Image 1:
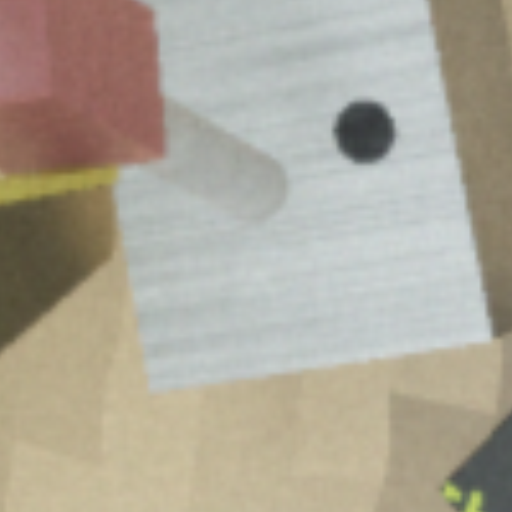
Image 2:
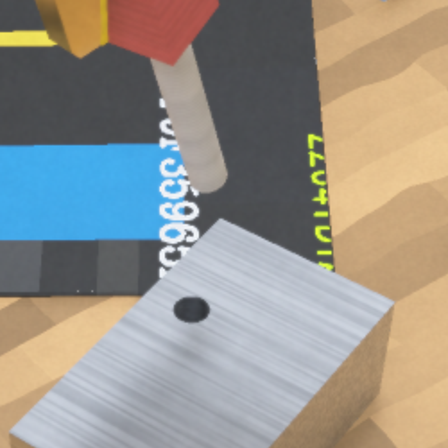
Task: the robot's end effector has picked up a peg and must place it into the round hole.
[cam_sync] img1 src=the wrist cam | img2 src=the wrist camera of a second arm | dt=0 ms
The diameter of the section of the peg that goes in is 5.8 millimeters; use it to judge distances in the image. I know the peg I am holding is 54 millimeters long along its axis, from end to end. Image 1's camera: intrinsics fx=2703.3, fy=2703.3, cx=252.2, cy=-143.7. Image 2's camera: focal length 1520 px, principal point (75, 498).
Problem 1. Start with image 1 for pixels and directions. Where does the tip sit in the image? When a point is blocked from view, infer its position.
(258, 189)
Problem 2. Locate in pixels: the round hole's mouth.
(364, 131)
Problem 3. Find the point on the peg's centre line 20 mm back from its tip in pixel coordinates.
(165, 138)
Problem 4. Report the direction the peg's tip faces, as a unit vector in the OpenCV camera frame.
[0.36, 0.31, 0.88]
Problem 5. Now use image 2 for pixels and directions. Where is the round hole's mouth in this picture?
(191, 309)
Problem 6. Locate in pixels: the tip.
(208, 179)
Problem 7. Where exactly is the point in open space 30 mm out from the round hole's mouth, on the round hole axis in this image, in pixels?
(194, 169)
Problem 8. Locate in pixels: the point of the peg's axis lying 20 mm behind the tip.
(182, 92)
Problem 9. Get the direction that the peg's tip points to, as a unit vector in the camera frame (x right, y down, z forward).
[0.26, 0.43, 0.87]
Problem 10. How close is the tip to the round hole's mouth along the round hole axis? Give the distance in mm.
26.0 mm
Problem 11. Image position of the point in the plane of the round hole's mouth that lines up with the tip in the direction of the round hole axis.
(205, 299)
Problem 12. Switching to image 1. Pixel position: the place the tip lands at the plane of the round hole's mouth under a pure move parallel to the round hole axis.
(365, 167)
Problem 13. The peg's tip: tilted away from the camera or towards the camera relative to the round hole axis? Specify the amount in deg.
4° away
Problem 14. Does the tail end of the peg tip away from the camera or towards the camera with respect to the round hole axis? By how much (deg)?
4° towards
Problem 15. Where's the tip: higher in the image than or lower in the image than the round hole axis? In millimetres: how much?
3.2 mm lower
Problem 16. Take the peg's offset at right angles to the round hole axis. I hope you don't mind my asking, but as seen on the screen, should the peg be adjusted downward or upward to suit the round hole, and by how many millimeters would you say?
Upward, 3.2 mm
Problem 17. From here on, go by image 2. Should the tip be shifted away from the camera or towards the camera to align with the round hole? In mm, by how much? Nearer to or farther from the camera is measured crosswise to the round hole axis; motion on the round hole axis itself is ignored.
2.4 mm towards
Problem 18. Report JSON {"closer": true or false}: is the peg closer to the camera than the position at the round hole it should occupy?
{"closer": false}
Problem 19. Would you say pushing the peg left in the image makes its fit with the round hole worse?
No
